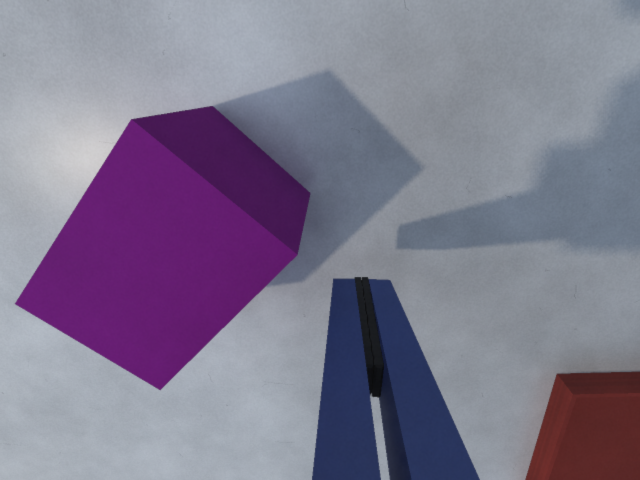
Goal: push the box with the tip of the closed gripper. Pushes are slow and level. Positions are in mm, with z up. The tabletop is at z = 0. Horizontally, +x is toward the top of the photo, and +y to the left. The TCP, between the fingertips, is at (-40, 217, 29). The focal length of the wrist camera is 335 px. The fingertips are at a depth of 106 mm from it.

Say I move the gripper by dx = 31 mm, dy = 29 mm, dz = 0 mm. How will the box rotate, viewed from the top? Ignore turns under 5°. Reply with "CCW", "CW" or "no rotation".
CCW
